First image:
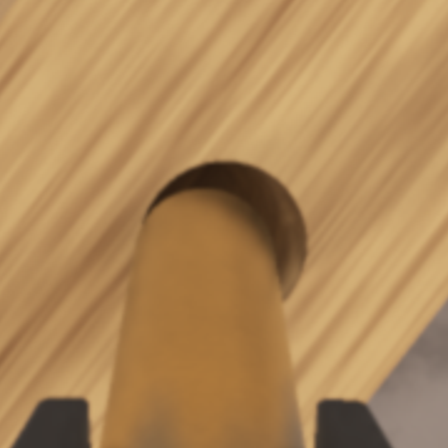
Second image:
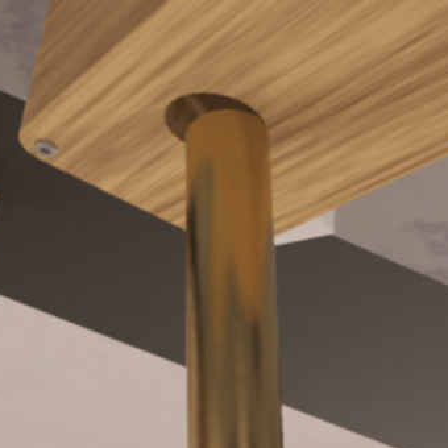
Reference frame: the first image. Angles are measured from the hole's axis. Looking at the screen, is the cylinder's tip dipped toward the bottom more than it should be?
No
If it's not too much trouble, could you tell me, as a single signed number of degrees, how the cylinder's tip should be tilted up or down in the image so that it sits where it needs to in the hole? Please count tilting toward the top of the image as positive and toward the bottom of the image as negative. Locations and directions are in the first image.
-5°
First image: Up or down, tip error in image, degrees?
Up 5°
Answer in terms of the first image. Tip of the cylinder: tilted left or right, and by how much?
Right by 9°
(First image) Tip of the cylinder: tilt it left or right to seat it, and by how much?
Left by 9°
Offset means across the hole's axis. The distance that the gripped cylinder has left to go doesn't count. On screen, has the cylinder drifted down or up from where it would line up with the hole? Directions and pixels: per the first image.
Down
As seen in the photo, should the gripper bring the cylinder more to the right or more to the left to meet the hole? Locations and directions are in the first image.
It should bring it more to the right.
